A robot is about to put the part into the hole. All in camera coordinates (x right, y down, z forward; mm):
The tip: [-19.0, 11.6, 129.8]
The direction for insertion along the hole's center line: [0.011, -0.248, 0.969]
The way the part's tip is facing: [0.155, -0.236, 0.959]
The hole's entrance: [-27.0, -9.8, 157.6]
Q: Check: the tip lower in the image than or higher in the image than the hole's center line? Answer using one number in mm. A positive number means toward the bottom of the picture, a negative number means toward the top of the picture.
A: 13.8
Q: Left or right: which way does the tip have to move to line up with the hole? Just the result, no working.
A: Left
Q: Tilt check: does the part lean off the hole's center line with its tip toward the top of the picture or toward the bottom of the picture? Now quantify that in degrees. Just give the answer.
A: 1° down
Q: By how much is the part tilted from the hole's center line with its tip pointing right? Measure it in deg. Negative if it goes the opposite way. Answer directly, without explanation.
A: 8
